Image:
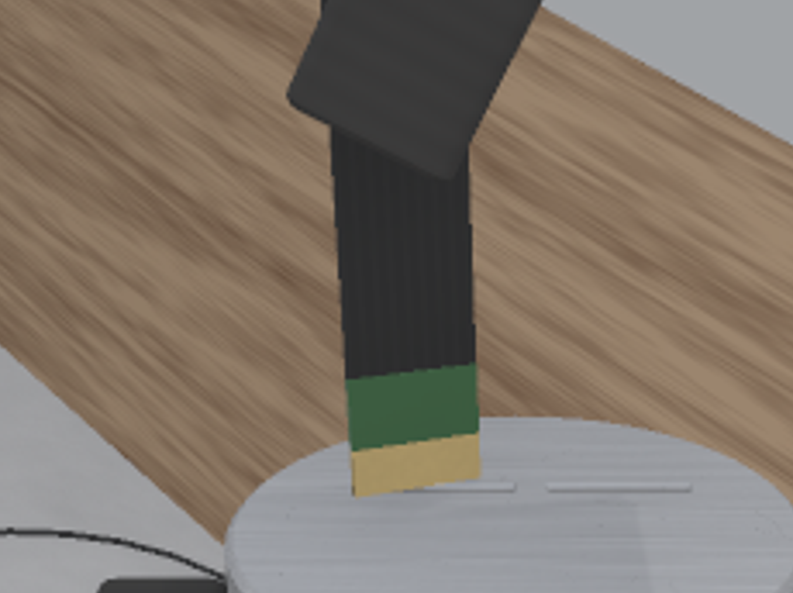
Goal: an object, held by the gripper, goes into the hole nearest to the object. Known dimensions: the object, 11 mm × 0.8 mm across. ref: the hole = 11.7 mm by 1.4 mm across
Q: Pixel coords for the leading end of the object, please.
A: [417, 486]
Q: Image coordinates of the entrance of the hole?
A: [442, 488]
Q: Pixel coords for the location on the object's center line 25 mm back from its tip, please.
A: [402, 185]
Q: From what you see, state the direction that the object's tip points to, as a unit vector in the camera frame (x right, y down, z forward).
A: [0.02, 0.96, 0.29]
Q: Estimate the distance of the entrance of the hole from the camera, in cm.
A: 10.5 cm
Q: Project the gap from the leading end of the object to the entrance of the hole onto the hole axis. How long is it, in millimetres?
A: 0.2 mm
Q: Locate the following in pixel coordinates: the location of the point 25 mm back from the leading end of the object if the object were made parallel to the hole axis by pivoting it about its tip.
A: [408, 187]
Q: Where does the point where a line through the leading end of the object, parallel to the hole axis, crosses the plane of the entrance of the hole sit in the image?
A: [417, 488]
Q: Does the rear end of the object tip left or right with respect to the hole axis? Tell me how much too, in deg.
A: left, 1.1 degrees
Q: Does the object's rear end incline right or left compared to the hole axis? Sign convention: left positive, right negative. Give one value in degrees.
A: +1.1
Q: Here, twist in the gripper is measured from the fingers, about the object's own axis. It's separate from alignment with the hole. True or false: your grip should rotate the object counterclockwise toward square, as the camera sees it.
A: False
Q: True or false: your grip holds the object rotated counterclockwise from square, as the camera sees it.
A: True
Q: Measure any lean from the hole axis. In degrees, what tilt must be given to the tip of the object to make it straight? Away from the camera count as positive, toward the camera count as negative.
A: +3.5°
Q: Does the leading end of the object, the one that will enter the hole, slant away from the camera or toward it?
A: toward
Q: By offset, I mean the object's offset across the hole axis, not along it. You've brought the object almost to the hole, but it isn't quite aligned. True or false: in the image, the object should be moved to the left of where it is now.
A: False
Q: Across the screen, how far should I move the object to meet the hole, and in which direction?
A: 2.1 mm to the right
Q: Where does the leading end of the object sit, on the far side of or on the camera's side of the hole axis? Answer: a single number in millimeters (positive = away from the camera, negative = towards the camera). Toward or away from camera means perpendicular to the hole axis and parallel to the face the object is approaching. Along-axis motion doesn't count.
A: +0.2
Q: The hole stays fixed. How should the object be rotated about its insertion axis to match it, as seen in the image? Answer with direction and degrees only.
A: clockwise 22.7 degrees
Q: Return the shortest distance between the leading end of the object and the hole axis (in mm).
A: 2.1 mm
